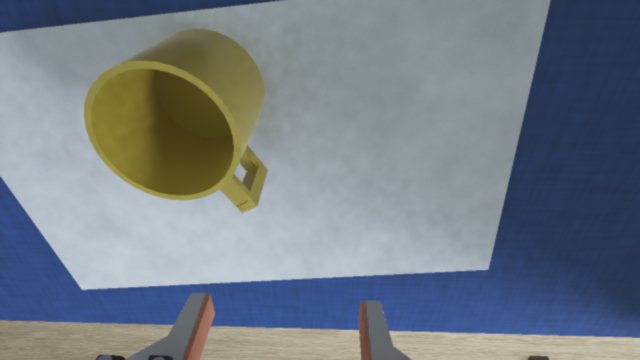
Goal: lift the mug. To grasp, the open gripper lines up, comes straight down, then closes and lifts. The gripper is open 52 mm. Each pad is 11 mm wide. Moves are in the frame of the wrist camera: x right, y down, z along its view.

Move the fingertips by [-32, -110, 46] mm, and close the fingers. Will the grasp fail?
Yes
